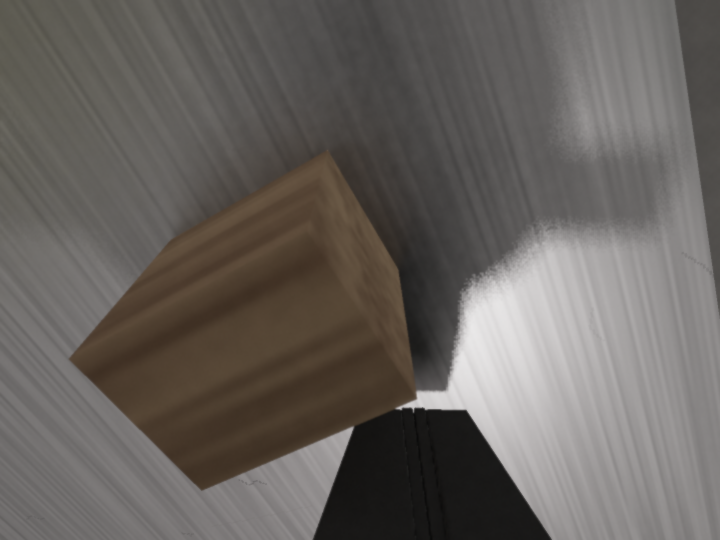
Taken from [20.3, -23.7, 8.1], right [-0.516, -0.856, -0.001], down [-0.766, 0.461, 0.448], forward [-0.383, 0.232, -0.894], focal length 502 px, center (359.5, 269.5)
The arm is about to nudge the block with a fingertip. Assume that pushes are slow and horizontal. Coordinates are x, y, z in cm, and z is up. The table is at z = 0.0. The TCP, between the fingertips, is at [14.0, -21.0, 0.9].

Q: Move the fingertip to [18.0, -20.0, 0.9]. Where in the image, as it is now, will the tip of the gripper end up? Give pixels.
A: [240, 288]

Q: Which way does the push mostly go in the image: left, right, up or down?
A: left

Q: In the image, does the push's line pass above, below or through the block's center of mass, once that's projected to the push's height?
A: Below it

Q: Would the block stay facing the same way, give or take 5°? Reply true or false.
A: false
